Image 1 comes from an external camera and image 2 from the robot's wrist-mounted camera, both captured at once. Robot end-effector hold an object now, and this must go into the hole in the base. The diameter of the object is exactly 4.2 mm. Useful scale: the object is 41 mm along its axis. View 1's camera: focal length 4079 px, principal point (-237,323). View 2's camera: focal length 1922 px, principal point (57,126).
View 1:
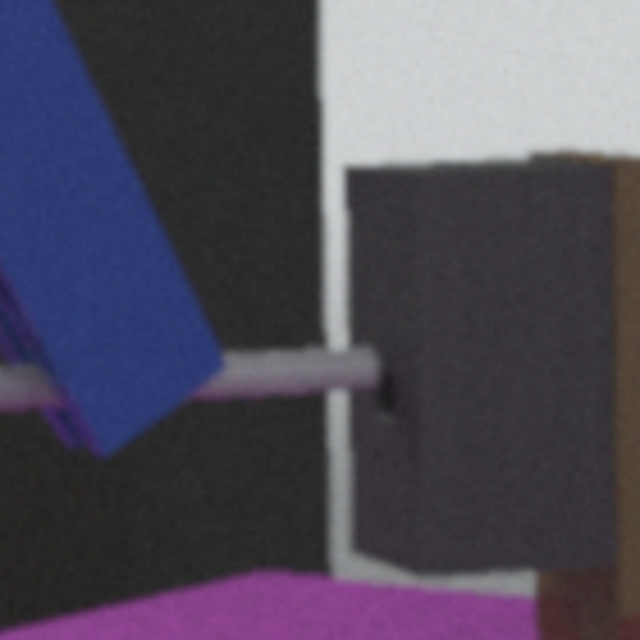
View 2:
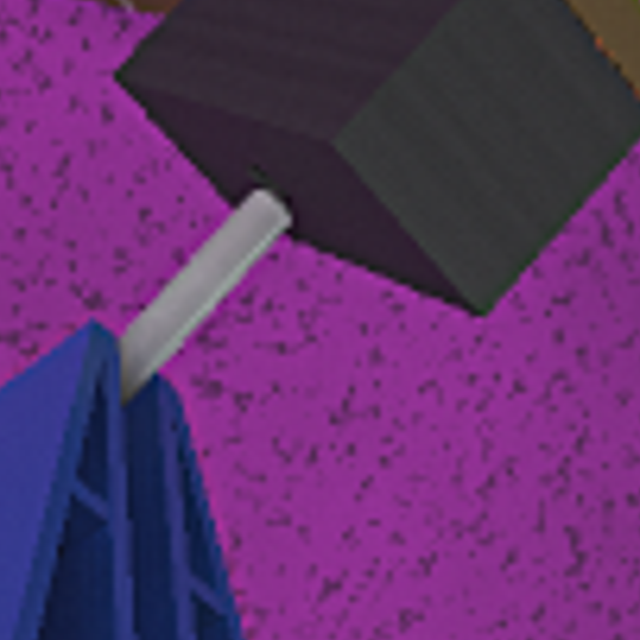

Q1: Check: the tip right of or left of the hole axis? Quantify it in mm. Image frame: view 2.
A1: right, 1.6 mm
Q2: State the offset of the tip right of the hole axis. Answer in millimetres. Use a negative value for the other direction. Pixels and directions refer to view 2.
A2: 1.6
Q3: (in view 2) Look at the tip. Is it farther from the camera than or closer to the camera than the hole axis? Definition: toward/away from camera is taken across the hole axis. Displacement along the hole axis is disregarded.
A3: closer
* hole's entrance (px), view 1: (384,394)
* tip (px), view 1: (375,367)
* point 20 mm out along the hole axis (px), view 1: (200,405)
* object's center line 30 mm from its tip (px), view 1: (96,383)
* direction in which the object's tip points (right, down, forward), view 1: [0.97, -0.05, 0.22]
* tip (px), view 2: (277,200)
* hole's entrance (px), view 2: (268,184)
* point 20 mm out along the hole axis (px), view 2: (112,355)
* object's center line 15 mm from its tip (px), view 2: (159,330)
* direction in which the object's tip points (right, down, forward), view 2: [0.68, -0.72, 0.16]
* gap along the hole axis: 1.0 mm
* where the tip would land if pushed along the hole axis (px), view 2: (285,192)
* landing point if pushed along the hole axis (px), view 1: (384,367)
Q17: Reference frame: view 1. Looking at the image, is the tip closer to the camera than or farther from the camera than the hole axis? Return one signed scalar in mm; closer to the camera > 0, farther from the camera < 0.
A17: 0.6
